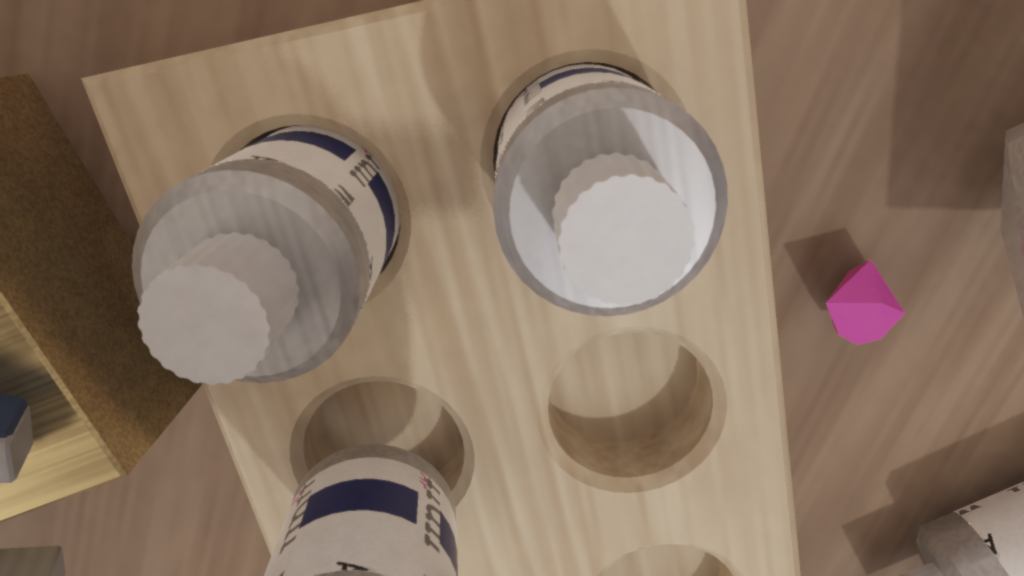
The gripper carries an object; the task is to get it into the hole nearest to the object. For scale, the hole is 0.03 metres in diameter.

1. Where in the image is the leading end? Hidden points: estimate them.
(375, 512)
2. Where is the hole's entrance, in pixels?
(382, 458)
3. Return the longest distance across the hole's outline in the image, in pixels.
164
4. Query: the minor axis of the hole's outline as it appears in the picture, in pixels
138
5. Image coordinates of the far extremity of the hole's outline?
(364, 523)
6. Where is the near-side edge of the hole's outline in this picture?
(401, 389)
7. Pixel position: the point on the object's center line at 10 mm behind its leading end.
(369, 545)
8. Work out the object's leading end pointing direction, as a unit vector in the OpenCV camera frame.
[-0.09, -0.25, 0.96]
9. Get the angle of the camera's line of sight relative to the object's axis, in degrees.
31
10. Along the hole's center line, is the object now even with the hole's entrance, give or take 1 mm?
no
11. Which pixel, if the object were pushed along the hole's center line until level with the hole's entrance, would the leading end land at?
(382, 485)
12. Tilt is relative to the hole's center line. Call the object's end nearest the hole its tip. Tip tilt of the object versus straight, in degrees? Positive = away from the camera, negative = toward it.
+7°
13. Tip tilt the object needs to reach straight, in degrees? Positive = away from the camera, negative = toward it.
-7°
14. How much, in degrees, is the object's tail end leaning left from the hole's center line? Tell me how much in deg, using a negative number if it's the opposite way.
-3
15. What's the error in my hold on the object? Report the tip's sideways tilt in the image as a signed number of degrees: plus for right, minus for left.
-3°
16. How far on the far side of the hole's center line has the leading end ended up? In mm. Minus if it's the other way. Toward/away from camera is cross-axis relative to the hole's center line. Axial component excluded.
6
